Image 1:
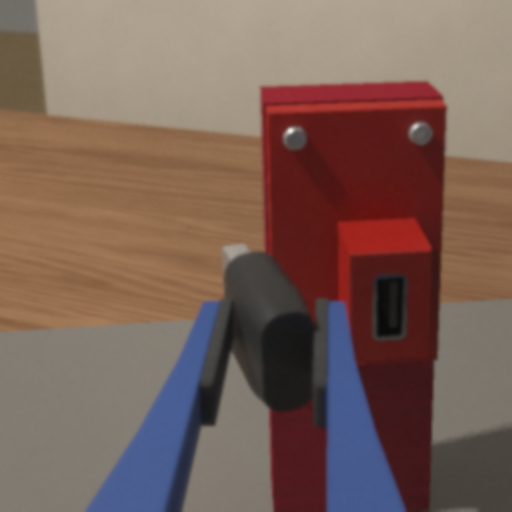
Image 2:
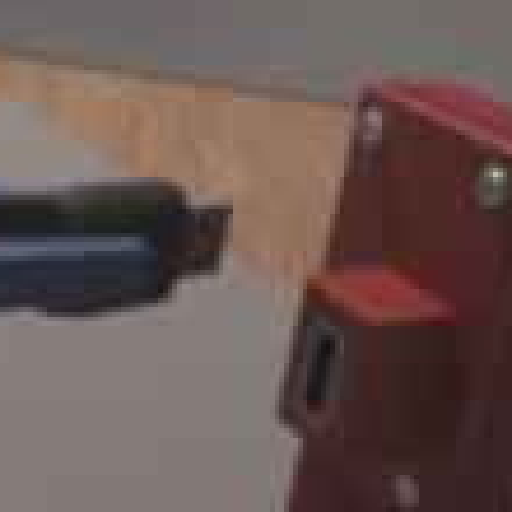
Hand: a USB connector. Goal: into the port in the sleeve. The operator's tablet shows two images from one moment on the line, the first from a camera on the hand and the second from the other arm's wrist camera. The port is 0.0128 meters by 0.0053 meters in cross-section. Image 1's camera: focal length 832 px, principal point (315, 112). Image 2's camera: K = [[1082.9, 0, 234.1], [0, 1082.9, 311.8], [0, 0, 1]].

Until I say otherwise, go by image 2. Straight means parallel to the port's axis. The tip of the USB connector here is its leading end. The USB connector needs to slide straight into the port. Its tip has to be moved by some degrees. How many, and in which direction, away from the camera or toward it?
13 degrees, toward the camera.
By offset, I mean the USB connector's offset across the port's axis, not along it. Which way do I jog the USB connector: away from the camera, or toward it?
toward
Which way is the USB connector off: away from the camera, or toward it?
away
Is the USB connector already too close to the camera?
No
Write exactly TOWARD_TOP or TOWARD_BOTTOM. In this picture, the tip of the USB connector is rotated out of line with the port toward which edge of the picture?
TOWARD_TOP
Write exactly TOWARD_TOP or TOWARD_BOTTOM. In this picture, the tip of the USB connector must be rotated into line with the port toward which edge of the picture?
TOWARD_BOTTOM
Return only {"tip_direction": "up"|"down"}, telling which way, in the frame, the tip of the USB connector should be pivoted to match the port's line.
{"tip_direction": "down"}
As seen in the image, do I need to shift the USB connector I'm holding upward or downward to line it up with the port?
downward
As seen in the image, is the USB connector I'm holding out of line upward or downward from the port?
upward
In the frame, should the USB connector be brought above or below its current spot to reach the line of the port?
Below
